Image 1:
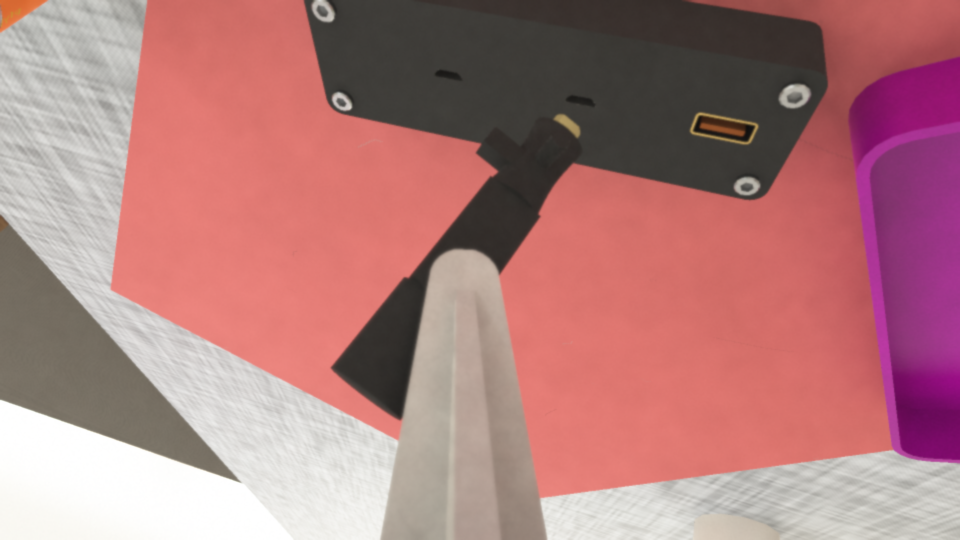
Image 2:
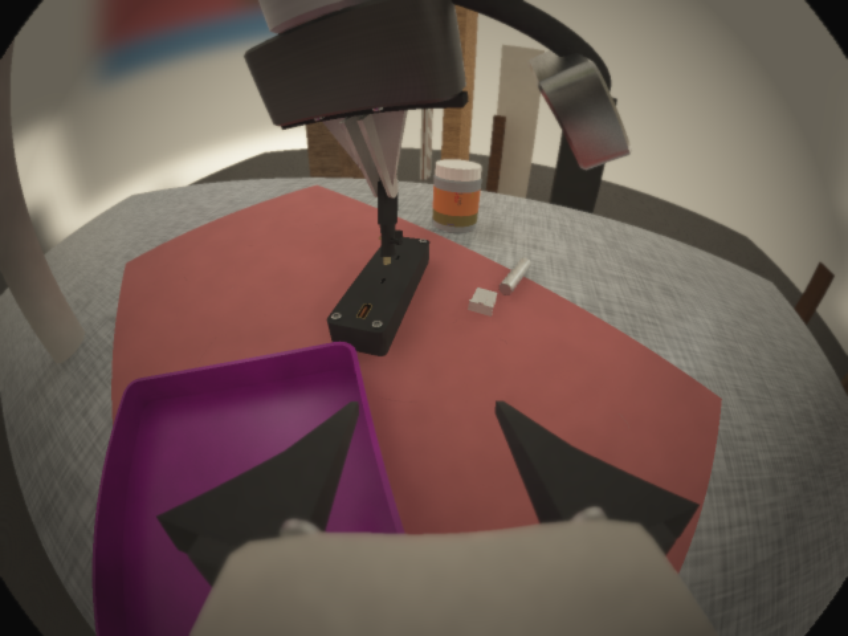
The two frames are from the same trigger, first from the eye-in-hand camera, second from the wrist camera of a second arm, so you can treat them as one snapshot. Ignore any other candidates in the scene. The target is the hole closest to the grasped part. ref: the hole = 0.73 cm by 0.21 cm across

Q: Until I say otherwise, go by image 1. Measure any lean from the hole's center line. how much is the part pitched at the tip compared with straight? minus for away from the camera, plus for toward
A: +5°
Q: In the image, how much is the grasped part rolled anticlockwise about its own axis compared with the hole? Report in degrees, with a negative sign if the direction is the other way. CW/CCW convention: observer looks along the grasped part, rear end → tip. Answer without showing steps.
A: -24
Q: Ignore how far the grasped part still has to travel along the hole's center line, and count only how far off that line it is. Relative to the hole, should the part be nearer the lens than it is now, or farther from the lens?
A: Farther
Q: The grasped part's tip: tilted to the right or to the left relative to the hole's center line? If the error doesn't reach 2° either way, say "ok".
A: right
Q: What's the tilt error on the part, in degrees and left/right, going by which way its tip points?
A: 14° right
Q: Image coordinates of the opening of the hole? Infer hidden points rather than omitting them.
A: [580, 100]
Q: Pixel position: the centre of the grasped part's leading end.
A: [570, 122]
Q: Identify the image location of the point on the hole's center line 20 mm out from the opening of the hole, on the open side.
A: [563, 156]
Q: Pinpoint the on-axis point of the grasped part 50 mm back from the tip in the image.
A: [442, 292]
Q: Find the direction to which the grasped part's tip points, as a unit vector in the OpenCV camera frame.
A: [0.52, -0.71, 0.48]
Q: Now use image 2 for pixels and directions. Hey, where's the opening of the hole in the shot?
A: [383, 280]
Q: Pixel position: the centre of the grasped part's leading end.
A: [388, 263]
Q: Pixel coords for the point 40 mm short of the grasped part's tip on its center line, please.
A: [387, 201]
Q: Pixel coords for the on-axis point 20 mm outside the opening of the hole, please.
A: [381, 254]
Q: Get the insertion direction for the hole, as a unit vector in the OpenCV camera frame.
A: [-0.03, 0.76, 0.65]
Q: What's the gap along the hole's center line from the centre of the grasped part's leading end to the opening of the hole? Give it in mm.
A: 13.7 mm
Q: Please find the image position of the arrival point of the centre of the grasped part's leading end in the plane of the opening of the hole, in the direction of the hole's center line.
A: [388, 281]
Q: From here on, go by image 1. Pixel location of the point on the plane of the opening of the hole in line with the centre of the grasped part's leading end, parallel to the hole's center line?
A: [582, 85]
